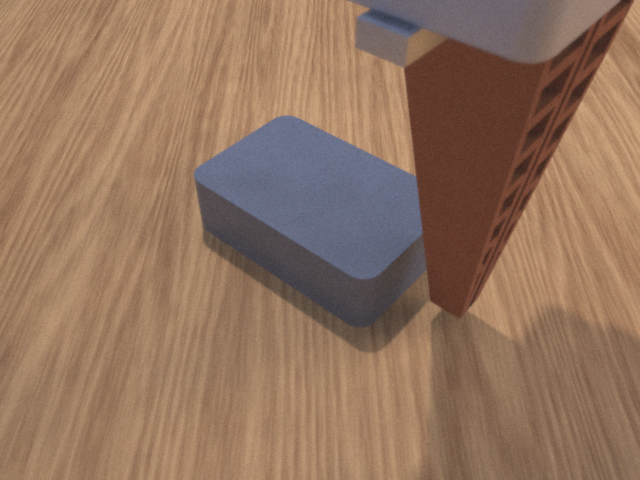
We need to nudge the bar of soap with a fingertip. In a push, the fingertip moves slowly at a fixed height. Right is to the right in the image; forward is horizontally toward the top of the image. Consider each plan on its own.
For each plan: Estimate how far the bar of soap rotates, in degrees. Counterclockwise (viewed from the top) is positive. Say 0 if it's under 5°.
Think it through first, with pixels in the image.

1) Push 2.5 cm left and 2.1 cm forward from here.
Center of mass: [320, 211]
Path: [454, 299] to [374, 253]
The line of the push goes through the center of mass.
That leaves almost no lever to turn it.
Answer: 0

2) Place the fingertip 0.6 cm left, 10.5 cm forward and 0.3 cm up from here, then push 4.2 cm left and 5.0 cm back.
Center of mass: [320, 211]
Path: [405, 113] to [308, 185]
Looking along the push, its line passes 1.5 cm right of the center of mass.
Pushing on the right turns it counterclockwise.
Answer: 14

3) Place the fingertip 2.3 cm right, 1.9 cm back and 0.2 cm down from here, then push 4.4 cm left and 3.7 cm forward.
Center of mass: [320, 211]
Path: [537, 350] to [387, 263]
The line of the push goes through the center of mass.
That leaves almost no lever to turn it.
Answer: 0
